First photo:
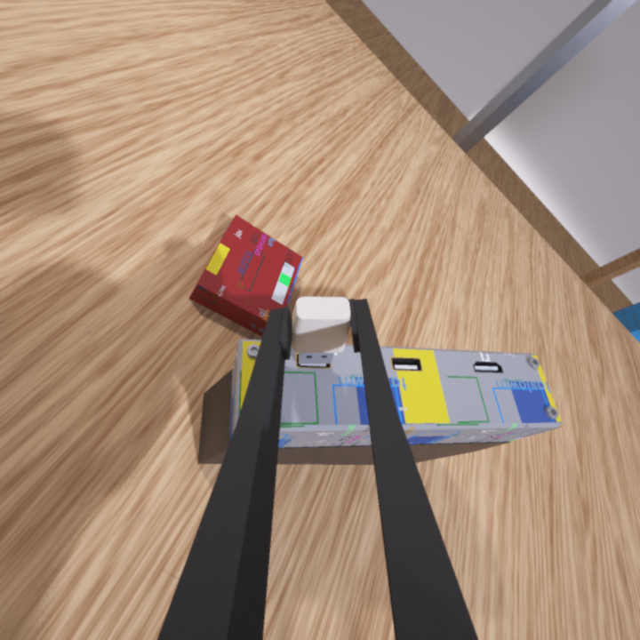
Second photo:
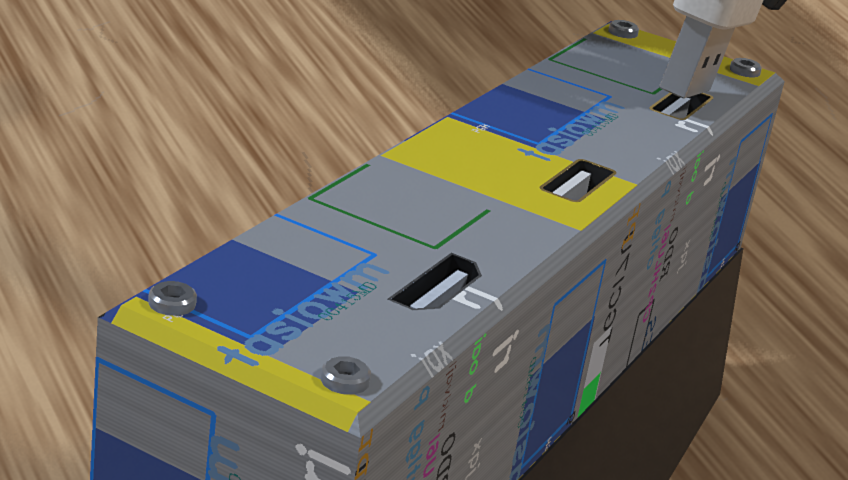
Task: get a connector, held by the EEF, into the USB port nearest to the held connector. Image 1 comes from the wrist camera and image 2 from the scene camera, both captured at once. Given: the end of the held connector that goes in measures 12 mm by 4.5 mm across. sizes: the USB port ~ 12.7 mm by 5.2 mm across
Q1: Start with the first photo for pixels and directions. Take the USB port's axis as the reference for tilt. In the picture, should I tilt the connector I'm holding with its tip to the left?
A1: Yes
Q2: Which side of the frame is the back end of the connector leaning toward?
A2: Left
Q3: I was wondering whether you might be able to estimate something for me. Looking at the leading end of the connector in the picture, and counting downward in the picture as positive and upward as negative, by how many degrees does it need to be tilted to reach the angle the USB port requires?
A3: -5°
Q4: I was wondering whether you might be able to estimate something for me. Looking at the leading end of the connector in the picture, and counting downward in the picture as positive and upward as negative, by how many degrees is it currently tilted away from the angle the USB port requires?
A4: +5°
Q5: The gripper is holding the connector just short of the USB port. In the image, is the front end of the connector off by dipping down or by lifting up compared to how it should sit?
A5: down
